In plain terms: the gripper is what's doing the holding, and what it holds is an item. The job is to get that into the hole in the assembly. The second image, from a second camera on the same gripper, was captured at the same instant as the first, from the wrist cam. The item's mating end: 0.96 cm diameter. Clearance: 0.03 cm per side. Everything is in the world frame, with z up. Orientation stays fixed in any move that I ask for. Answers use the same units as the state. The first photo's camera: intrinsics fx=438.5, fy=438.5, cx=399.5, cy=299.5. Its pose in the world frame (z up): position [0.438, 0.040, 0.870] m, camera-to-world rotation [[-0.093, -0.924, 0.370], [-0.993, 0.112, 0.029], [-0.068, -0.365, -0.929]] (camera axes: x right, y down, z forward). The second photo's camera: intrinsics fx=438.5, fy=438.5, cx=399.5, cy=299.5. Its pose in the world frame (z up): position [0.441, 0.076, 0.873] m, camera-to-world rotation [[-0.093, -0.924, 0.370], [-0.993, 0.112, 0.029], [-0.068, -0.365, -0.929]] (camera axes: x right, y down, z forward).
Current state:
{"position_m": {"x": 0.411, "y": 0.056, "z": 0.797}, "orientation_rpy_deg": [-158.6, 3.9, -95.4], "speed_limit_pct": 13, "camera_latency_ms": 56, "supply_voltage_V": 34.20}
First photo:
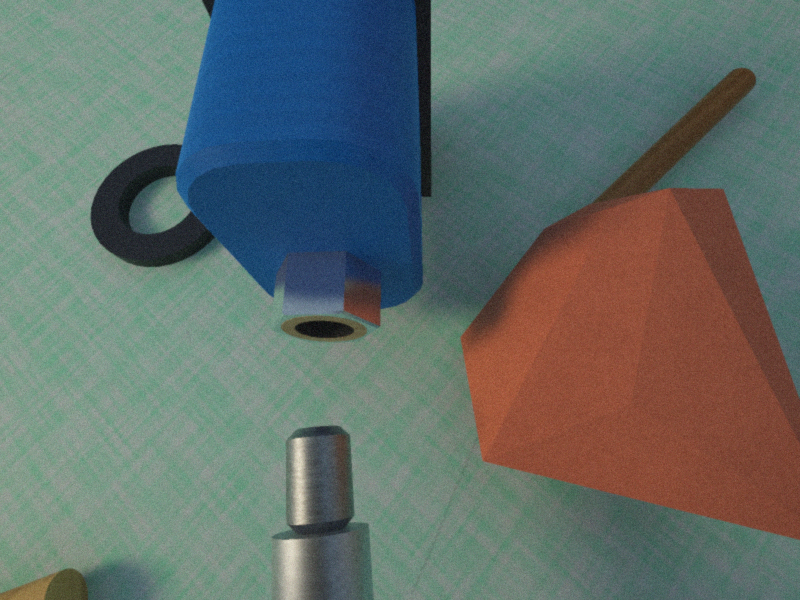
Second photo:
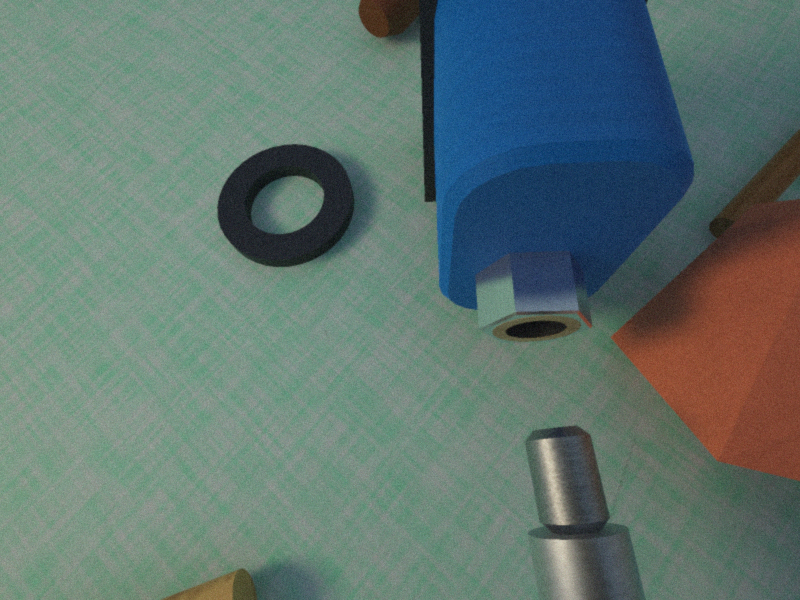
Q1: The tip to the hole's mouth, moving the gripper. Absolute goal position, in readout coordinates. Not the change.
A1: {"x": 0.428, "y": 0.055, "z": 0.795}
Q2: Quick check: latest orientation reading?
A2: [-158.6, 3.9, -95.4]
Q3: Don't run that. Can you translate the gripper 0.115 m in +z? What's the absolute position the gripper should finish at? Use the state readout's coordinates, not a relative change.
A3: {"x": 0.411, "y": 0.056, "z": 0.912}
